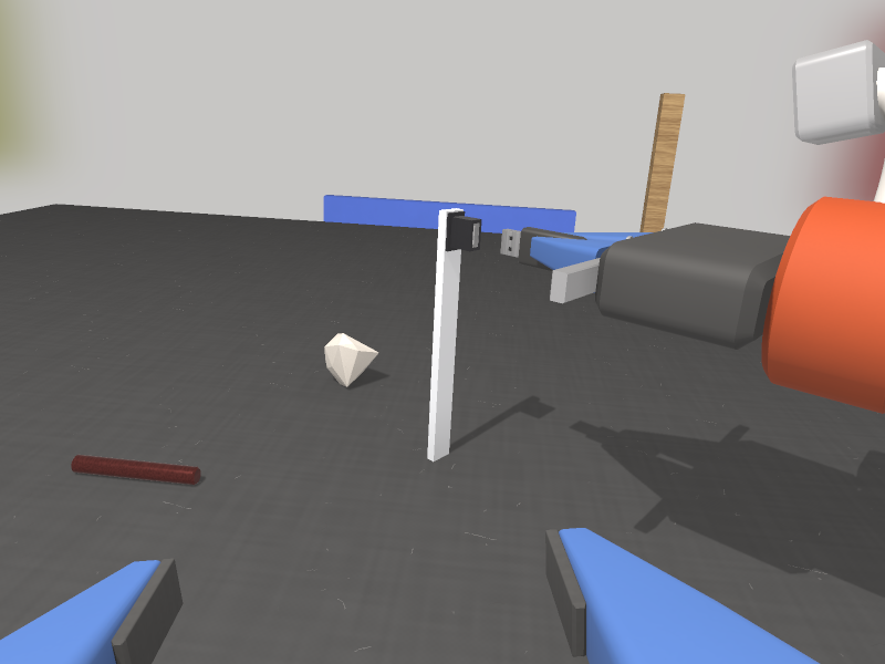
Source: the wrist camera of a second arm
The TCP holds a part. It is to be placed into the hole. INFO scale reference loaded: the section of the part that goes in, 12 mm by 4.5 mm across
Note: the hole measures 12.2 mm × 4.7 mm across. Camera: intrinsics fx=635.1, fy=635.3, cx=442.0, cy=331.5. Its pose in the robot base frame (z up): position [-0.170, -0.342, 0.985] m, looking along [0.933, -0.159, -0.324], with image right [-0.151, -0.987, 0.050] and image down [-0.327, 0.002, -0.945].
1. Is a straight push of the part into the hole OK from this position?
Yes. It's lined up and straight, so slide it straight in.
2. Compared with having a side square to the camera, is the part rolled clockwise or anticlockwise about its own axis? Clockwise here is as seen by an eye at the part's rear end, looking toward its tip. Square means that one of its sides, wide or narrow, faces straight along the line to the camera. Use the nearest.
anticlockwise
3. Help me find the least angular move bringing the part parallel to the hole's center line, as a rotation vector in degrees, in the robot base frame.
[0, 0, 0]
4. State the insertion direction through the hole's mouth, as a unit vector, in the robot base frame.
[0.77, 0.64, 0.00]
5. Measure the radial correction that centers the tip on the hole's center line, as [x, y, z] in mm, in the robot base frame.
[0.0, 0.0, 0.1]
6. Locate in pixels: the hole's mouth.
(475, 235)
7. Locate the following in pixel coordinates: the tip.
(503, 241)
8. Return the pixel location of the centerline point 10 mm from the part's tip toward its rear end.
(520, 244)
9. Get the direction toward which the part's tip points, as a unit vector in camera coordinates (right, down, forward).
[-0.74, -0.26, 0.62]
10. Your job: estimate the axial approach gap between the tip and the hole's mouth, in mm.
17.6
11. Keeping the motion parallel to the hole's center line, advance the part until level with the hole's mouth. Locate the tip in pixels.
(475, 235)
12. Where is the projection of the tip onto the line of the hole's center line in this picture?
(503, 241)
